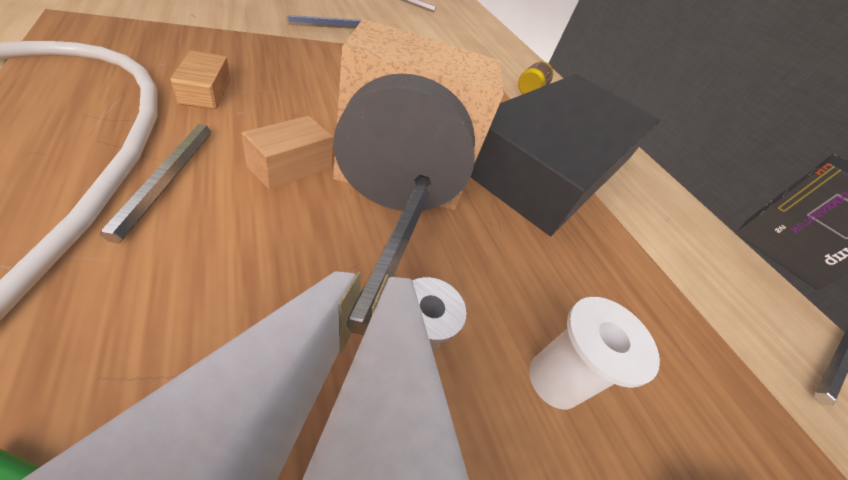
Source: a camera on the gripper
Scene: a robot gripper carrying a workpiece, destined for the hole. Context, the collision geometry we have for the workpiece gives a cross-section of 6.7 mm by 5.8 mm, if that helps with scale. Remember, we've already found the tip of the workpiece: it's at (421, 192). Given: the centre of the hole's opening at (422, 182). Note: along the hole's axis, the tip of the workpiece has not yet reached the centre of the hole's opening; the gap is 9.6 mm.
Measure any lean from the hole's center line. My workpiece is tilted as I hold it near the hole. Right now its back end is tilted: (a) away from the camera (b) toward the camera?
b
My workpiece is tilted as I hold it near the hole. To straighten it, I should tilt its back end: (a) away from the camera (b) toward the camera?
a
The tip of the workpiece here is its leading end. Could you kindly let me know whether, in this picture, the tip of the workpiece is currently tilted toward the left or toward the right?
The tip is tilted toward the right.
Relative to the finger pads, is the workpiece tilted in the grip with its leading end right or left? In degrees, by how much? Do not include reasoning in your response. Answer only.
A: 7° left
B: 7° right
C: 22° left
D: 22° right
B
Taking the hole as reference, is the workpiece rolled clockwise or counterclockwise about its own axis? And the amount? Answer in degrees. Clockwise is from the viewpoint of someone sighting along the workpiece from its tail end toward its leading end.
13° counterclockwise
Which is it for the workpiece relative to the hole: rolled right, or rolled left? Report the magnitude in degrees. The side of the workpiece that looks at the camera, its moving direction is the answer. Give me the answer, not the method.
13° left
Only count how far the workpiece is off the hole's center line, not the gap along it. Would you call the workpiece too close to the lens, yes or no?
Yes
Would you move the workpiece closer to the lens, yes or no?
No
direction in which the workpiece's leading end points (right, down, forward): [0.22, -0.59, 0.78]
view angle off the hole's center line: 38°
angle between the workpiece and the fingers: 18°
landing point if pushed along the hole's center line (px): (424, 177)
